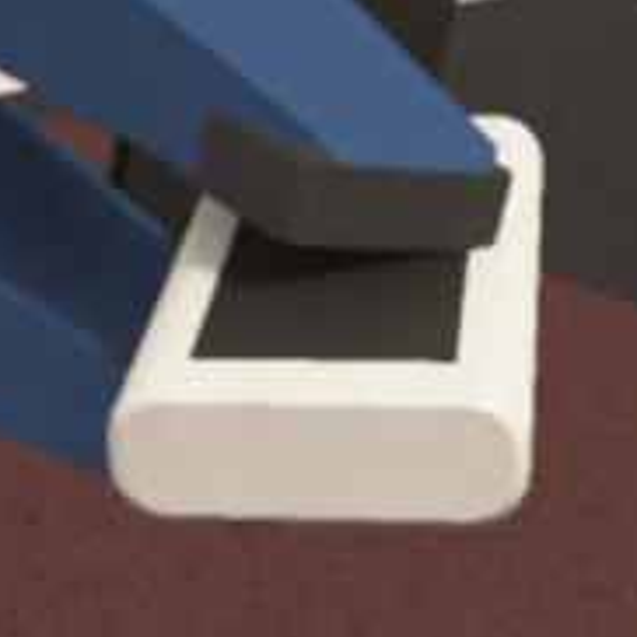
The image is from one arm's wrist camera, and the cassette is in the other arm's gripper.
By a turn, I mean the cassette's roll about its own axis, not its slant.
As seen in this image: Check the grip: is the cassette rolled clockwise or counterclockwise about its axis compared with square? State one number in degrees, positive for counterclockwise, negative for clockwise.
13.5

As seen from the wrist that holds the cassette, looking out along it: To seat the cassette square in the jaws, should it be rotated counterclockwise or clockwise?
counterclockwise
